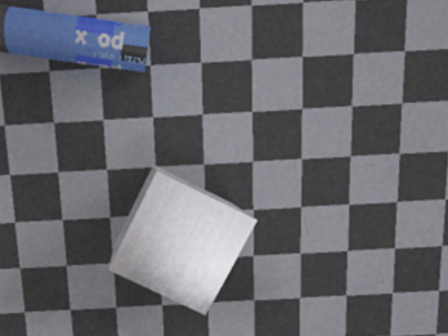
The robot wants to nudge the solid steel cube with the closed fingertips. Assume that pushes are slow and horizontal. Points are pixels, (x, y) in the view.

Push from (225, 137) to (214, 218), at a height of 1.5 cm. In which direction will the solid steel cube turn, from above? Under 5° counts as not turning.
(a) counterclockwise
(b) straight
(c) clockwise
c
